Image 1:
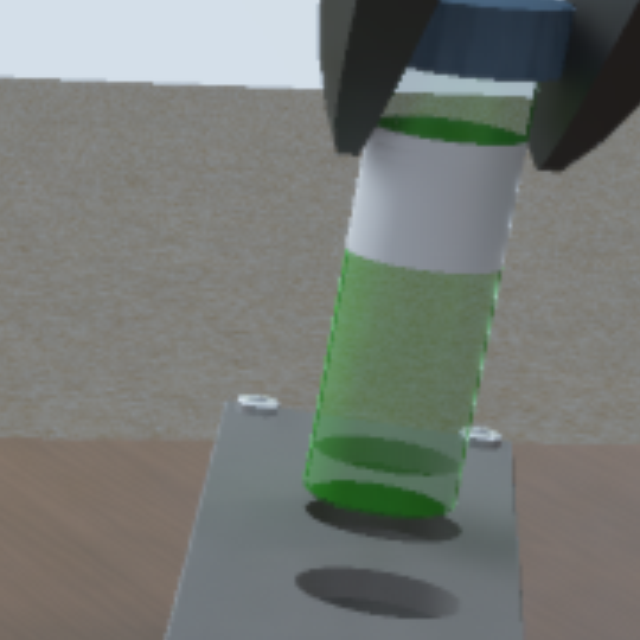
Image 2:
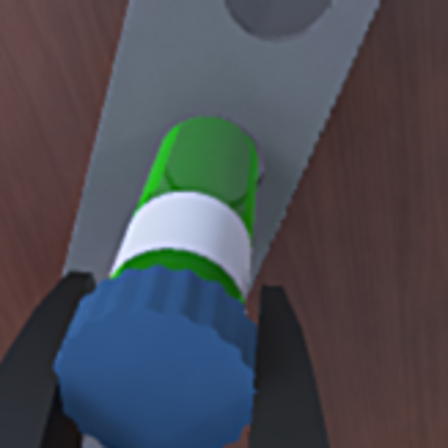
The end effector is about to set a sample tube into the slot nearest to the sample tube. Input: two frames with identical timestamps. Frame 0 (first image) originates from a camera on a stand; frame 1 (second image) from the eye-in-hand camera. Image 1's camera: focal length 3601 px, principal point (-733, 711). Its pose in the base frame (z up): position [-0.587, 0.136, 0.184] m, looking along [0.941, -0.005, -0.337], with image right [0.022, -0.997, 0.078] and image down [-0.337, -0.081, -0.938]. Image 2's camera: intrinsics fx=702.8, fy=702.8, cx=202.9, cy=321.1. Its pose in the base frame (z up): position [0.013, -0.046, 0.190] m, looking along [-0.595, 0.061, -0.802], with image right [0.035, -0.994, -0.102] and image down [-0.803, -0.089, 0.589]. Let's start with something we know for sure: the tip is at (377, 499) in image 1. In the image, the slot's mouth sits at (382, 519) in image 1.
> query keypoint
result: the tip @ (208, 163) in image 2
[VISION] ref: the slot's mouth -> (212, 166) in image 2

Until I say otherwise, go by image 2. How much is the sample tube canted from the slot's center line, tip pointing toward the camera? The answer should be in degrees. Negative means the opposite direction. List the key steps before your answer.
If it were straight, the sample tube would be seen about 24° from end-on
It's seen about 24° from end-on
Its back end leans 24 - 24 = 0°
=> 0
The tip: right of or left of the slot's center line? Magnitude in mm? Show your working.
Tip at (208, 163), slot at (212, 166)
Gap along the axis ≈ 2.6 mm
Pushed straight in, it lands at (209, 159)
Its miss has a component of 4.7 px left
Scale that way ≈ 4.37 px/mm
Offset = 4.7 / 4.37 = 1.1 mm
=> 1.1 mm left
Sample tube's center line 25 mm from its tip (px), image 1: (408, 340)
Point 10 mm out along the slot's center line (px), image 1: (394, 456)
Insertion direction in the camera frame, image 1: [-0.08, 0.94, 0.34]
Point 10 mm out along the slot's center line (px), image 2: (208, 185)
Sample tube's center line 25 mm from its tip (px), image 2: (196, 215)
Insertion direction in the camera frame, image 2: [0.10, -0.59, 0.80]
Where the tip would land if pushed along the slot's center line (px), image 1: (374, 515)
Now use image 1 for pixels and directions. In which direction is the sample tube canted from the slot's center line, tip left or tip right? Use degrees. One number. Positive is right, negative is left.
0
